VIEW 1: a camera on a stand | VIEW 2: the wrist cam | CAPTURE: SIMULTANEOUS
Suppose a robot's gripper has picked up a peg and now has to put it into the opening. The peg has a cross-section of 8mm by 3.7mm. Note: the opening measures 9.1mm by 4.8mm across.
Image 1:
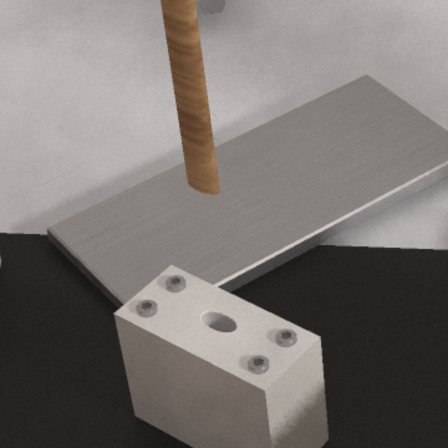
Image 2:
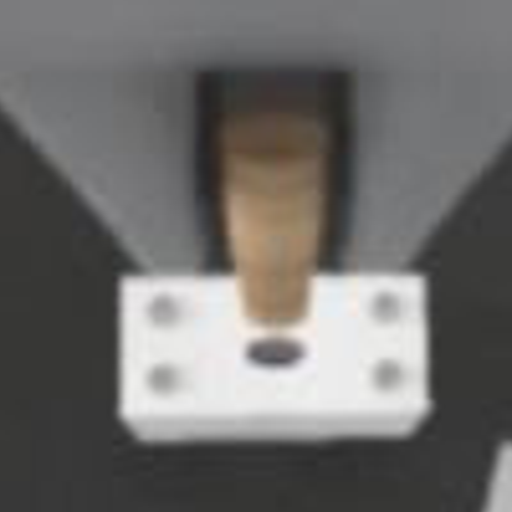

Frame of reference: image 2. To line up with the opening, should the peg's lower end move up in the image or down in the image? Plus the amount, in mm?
1.2 mm up
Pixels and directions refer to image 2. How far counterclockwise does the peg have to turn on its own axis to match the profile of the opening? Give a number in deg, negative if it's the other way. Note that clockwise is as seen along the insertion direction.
0
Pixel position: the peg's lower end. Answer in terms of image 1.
x=203, y=186
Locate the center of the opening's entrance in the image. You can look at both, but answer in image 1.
x=218, y=321
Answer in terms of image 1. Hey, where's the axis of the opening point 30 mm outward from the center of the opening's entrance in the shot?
x=203, y=215
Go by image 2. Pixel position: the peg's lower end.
x=275, y=314
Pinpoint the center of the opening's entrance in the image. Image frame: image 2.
x=275, y=352
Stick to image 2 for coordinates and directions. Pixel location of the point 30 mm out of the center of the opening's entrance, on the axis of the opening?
x=275, y=314
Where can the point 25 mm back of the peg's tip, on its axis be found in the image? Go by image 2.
x=275, y=271
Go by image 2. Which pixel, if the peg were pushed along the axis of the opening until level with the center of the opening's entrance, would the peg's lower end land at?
x=276, y=361
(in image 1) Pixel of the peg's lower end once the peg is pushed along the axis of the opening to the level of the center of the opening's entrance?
x=222, y=318
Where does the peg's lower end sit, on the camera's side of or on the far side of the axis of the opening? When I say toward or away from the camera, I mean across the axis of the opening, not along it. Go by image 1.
far side
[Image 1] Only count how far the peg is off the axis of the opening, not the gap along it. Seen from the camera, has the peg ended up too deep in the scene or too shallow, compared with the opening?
Too deep
